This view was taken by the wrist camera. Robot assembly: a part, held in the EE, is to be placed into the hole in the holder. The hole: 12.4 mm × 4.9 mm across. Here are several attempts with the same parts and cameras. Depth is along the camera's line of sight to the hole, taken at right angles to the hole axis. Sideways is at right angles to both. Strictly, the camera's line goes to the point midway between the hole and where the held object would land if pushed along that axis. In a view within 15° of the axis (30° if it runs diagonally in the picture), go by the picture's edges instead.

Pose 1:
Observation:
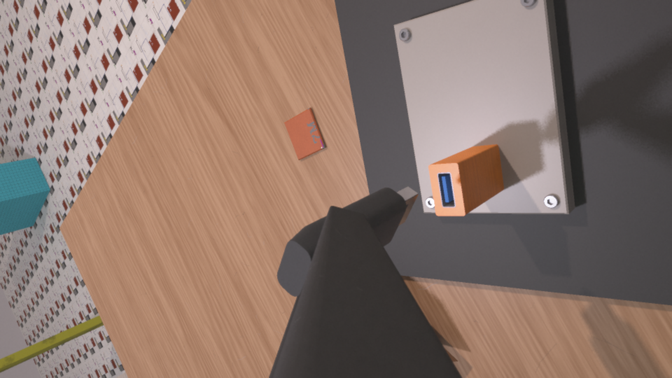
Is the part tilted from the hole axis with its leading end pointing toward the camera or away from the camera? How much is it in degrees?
Away, 1 deg
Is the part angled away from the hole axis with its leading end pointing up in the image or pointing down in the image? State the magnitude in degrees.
Up, 2 deg
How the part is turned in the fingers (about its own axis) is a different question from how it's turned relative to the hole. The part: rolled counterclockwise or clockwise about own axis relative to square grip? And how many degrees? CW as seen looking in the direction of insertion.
0 deg
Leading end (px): (406, 204)
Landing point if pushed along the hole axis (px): (441, 186)
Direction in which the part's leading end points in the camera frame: [0.62, -0.27, 0.74]

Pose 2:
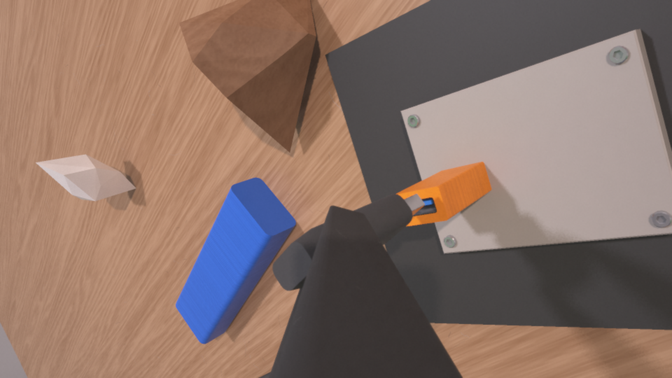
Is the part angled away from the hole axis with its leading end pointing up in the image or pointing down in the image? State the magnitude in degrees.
Down, 2 deg
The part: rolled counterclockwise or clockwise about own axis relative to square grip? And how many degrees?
Clockwise, 19 deg
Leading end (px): (409, 209)
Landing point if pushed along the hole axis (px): (422, 201)
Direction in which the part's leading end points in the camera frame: [0.65, -0.23, 0.73]

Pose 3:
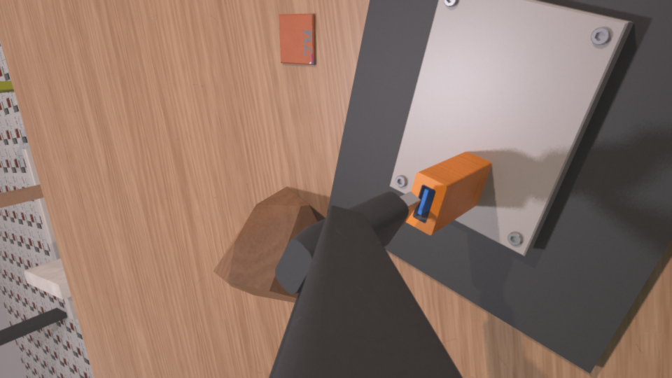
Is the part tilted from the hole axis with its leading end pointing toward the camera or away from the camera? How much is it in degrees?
Away, 1 deg
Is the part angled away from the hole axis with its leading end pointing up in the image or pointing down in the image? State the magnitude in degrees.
0 deg
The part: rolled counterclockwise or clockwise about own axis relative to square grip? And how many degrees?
Clockwise, 7 deg
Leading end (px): (407, 208)
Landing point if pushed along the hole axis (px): (420, 201)
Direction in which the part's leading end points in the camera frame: [0.63, -0.23, 0.74]

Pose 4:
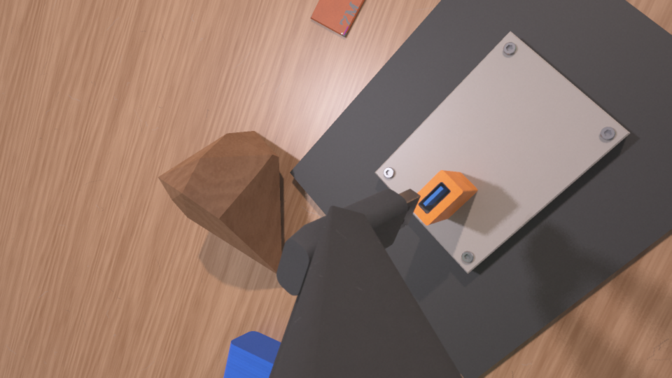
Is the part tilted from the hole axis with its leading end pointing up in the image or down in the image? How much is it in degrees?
Up, 14 deg
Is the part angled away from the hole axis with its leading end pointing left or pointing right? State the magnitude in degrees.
Right, 16 deg
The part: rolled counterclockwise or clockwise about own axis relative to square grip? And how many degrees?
Counterclockwise, 2 deg
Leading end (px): (409, 206)
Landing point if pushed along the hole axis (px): (432, 203)
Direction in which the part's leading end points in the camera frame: [0.64, -0.25, 0.73]

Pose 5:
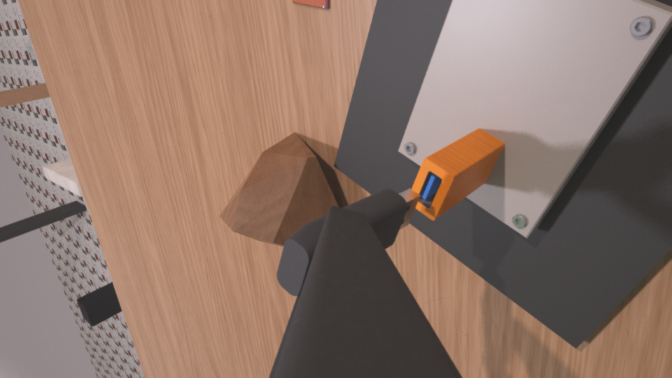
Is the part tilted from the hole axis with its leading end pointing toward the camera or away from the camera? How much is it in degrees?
Away, 7 deg
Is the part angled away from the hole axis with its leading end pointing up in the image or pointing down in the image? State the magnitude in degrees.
Down, 3 deg
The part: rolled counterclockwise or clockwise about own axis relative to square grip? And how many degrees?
Counterclockwise, 3 deg
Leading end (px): (409, 206)
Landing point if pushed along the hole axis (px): (423, 197)
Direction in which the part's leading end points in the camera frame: [0.64, -0.25, 0.73]

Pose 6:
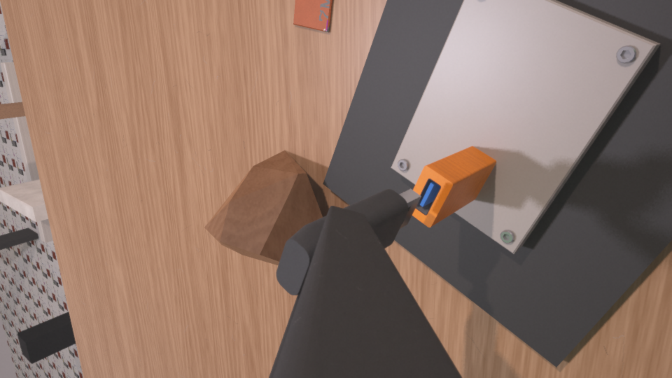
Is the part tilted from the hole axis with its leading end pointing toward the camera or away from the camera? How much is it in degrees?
0 deg
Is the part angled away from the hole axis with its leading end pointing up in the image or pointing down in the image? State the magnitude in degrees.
0 deg
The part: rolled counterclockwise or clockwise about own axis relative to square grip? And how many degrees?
0 deg
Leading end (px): (409, 206)
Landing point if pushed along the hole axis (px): (427, 197)
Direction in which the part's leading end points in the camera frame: [0.64, -0.25, 0.73]

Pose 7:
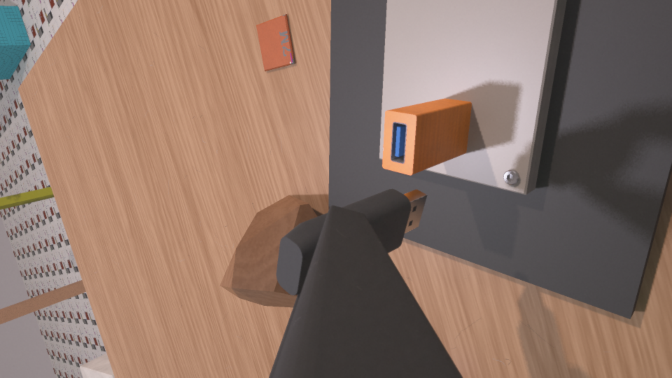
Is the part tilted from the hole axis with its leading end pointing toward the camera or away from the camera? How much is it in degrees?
Toward, 3 deg
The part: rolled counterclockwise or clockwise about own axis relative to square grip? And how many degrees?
Counterclockwise, 9 deg
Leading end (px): (417, 207)
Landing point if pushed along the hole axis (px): (418, 207)
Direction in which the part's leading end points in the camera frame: [0.70, -0.24, 0.67]

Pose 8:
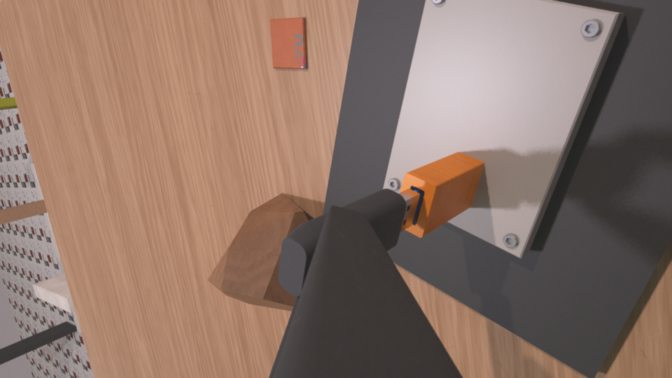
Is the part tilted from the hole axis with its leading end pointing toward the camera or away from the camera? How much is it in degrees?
0 deg
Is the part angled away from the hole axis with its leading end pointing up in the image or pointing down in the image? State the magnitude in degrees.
0 deg
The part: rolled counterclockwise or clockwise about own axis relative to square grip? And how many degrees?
Counterclockwise, 11 deg
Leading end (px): (410, 207)
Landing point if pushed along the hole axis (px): (413, 205)
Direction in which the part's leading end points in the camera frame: [0.65, -0.24, 0.72]
